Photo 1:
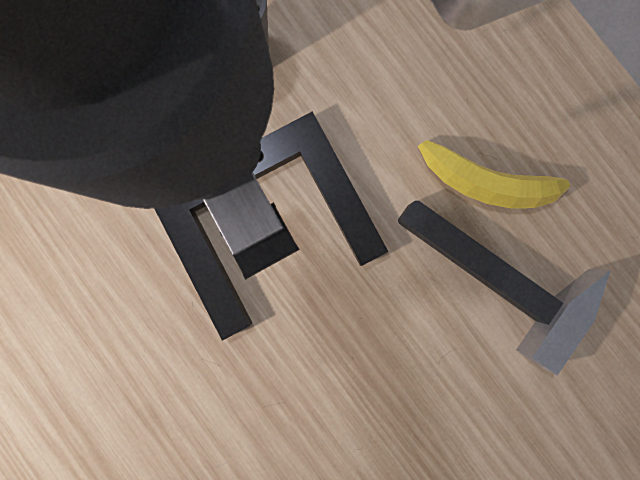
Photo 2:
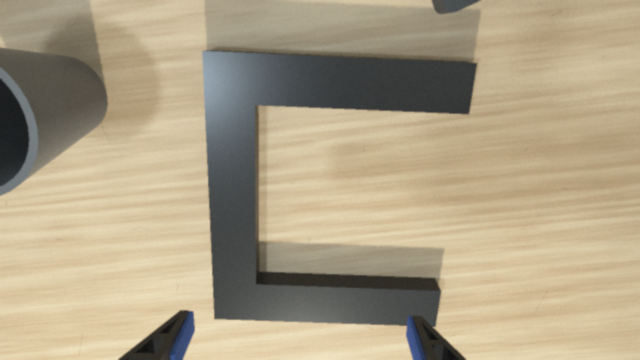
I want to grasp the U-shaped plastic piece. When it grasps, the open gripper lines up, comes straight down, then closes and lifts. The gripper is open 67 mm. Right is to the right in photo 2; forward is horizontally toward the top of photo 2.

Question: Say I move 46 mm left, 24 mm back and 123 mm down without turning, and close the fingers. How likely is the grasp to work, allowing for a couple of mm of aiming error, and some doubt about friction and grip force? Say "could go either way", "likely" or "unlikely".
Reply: could go either way

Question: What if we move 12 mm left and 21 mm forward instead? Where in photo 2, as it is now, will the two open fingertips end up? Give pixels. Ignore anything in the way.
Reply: [147, 262] and [370, 268]

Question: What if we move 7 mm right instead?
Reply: [215, 320] and [427, 325]

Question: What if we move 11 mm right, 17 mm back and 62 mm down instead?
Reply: [258, 266] and [401, 270]

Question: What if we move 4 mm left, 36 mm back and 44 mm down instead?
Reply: [221, 324] and [373, 328]

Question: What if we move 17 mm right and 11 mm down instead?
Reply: [253, 298] and [449, 303]

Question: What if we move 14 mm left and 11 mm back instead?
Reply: [155, 349] and [362, 354]

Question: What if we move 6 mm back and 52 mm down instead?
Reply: [228, 255] and [382, 258]

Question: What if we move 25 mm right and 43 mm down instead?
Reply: [285, 253] and [447, 257]
